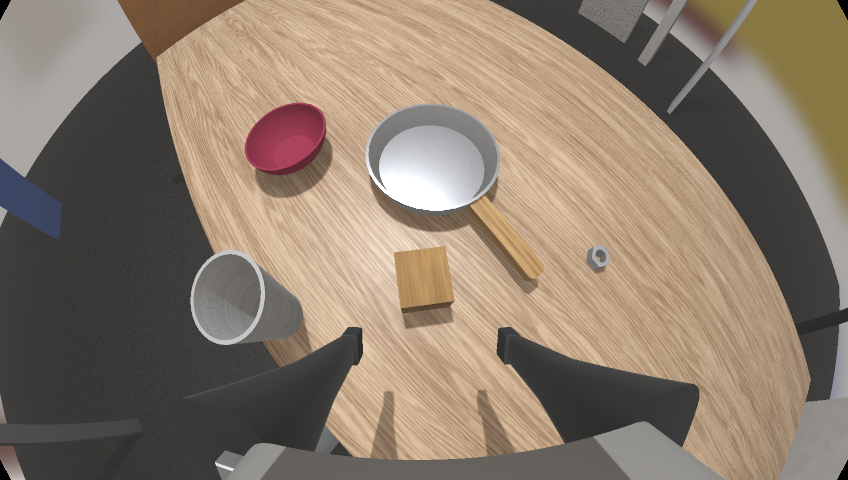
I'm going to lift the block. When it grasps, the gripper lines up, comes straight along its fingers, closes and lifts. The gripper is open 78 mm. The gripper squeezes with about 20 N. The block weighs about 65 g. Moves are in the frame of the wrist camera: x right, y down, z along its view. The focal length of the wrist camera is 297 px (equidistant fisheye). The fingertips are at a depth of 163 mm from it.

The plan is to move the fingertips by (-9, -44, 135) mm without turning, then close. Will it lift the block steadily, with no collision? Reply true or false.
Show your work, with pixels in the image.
Open fingertips: (380, 254) and (457, 255)
Their height above the table: 22 mm
Way in: clear.
The fingers overlap it by 24 mm from their tips.
Width at the pads: 49 mm
Once gripped, the pads press on it about 5° from head-on.
Weight: about 65 g
Center of mass: (422, 281)
The pads can hold that.
Answer: true
